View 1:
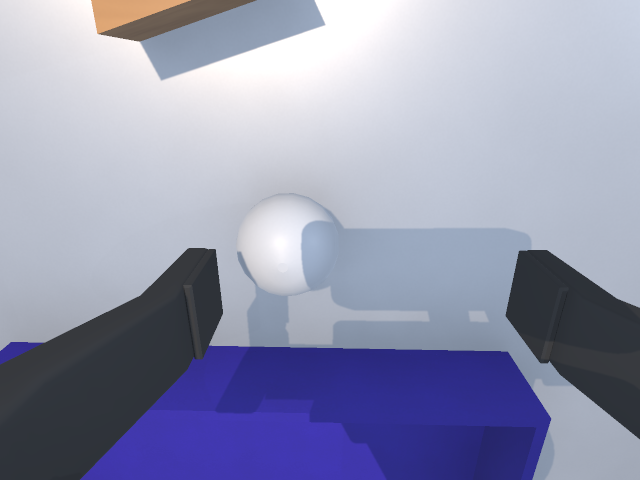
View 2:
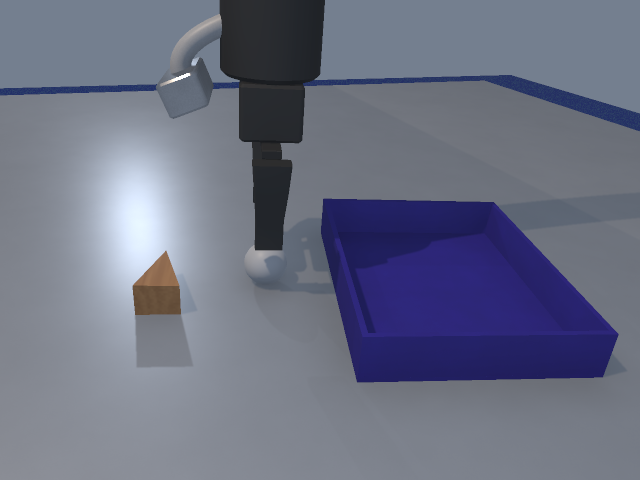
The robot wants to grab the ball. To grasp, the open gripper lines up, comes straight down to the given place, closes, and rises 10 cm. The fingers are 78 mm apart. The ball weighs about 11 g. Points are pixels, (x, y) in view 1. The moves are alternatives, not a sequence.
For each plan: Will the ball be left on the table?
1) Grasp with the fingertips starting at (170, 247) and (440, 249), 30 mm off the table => Yes
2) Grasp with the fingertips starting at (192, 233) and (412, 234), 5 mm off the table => No
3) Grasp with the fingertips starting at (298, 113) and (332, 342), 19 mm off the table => No
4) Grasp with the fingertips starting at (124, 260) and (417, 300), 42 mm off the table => Yes
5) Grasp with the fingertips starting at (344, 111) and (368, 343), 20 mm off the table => Yes
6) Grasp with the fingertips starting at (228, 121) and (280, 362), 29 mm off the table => Yes
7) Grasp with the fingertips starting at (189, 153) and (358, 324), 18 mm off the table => No
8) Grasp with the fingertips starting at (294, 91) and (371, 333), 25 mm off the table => Yes
